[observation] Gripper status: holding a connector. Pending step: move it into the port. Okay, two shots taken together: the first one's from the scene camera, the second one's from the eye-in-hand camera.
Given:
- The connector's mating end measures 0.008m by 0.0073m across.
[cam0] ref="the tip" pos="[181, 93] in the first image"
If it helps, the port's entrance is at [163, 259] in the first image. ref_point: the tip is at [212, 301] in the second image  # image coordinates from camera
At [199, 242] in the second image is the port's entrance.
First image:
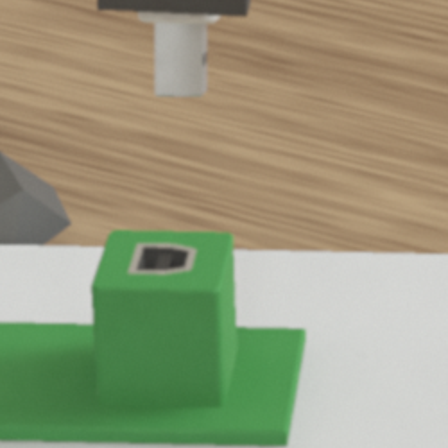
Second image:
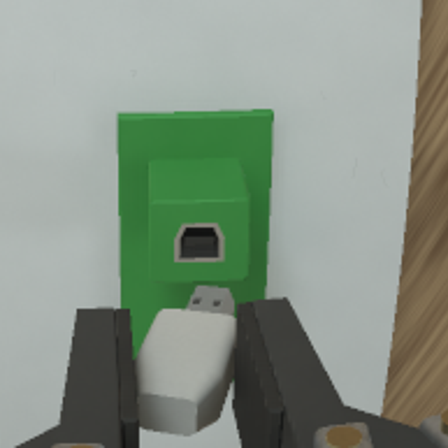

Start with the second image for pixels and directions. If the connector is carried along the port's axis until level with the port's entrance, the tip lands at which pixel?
[203, 225]
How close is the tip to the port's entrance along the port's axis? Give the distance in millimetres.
30.1 mm
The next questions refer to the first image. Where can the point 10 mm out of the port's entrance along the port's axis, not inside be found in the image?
[160, 204]
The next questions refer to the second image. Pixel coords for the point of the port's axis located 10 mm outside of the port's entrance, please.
[201, 266]
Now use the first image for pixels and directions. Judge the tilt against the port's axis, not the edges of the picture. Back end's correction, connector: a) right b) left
b
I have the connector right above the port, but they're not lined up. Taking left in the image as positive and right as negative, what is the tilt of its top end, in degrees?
-2°
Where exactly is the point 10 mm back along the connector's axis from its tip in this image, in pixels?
[181, 30]
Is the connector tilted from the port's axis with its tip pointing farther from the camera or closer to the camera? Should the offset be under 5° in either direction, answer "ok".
closer
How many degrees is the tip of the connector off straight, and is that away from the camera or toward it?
15°, toward the camera
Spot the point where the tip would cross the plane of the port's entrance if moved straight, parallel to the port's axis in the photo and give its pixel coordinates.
[188, 261]
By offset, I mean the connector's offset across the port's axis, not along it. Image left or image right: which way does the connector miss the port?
Image right
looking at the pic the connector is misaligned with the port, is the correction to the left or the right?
to the left
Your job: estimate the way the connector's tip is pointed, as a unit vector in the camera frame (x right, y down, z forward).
[-0.03, 0.98, 0.19]
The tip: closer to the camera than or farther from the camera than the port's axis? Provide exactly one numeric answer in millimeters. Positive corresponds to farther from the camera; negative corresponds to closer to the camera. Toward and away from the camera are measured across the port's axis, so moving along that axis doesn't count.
-1.5
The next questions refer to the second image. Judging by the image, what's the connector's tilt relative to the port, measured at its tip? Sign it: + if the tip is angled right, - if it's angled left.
15°
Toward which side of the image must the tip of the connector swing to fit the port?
Left
